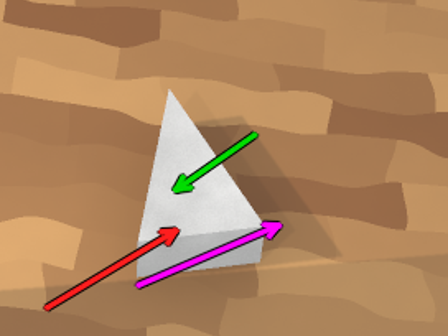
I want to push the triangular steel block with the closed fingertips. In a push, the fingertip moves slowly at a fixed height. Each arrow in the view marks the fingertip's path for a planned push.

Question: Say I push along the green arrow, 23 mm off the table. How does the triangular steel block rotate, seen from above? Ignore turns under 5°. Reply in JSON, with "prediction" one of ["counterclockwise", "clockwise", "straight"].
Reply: {"prediction": "counterclockwise"}
